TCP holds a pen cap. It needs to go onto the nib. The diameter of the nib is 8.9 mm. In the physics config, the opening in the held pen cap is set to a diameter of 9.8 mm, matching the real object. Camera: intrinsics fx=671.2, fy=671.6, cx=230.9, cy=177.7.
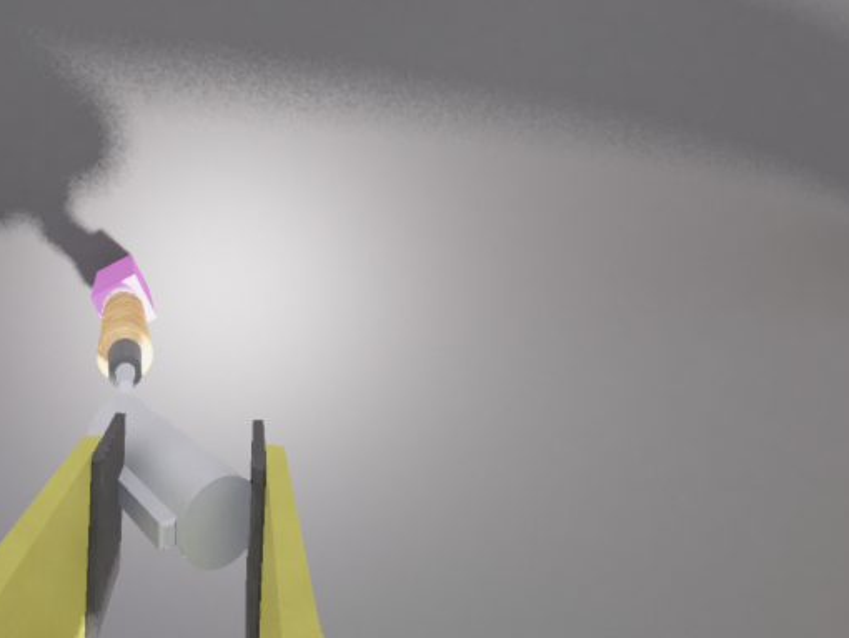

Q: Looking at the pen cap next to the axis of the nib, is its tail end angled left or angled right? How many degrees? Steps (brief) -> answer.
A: Leading end at [120, 430]
30 mm back along its center line: [206, 508]
If it were straight, that would be at [120, 513]
The difference has a component of 87.2 px right
At about 7.57 px/mm, that's 87.2 / 7.57 = 11.5 mm
Its tail end leans asin(11.5 / 30) = 23° that way, so its leading end points left
Answer: right, 23°
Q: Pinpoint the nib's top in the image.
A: [125, 386]
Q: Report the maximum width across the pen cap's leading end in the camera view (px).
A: 76 px
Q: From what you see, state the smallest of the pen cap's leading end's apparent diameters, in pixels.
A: 60 px
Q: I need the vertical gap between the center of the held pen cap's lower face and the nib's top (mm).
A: 28.3 mm
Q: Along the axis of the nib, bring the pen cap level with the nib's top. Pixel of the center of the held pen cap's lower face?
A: [120, 382]
